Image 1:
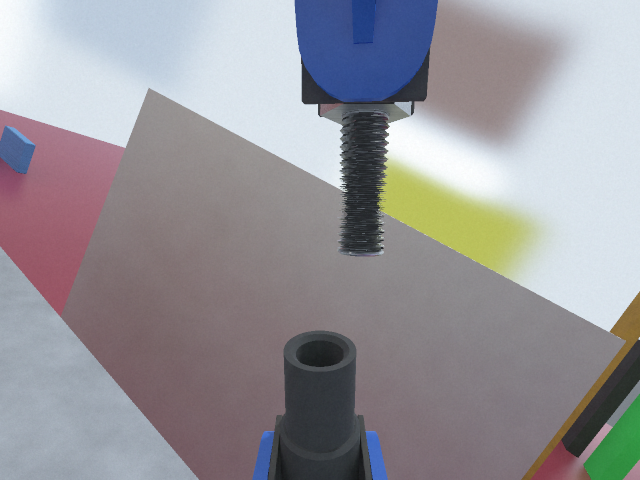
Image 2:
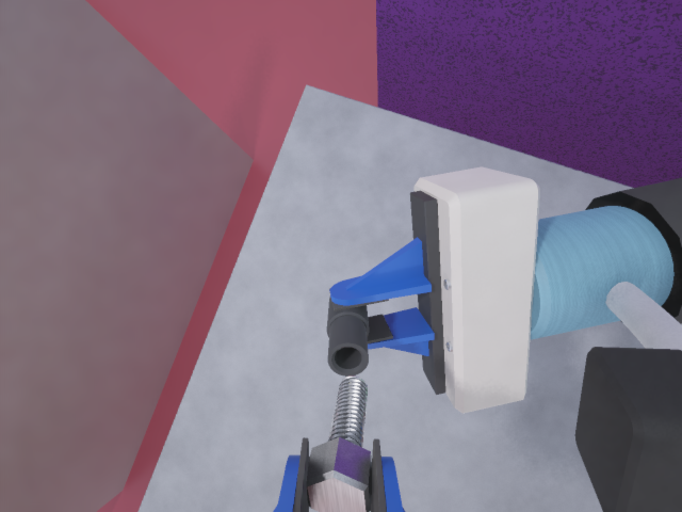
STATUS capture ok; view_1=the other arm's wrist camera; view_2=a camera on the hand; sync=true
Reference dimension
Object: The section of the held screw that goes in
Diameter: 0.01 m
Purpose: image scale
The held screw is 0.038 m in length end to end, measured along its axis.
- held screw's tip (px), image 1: (360, 253)
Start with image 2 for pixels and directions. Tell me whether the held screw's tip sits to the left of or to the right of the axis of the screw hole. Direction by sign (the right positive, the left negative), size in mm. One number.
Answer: 2
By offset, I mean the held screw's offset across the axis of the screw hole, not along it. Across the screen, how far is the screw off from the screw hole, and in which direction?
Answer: 2 mm to the right
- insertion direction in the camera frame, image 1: [0.00, 0.97, 0.24]
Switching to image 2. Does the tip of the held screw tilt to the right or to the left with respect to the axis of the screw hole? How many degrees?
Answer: right, 7°
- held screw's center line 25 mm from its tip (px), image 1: (364, 129)
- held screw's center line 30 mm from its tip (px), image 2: (341, 469)
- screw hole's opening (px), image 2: (348, 360)
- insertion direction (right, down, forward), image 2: [0.01, -0.38, 0.92]
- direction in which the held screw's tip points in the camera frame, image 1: [-0.02, 0.99, 0.11]
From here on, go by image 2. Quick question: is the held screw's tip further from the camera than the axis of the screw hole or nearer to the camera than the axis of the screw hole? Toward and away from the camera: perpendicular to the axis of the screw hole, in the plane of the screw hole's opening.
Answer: nearer
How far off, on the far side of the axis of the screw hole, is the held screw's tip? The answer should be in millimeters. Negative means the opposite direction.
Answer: -9
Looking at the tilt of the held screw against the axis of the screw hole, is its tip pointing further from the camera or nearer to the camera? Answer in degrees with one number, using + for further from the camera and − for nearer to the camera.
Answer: 0
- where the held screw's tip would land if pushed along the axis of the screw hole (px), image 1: (357, 356)
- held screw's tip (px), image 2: (353, 386)
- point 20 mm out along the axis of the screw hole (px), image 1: (320, 268)
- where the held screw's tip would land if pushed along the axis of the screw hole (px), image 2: (352, 342)
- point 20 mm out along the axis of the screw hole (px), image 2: (348, 396)
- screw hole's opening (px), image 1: (320, 348)
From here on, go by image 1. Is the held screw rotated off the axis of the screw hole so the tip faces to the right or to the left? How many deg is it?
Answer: left, 1°
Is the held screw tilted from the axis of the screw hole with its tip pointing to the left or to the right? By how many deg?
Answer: left, 1°
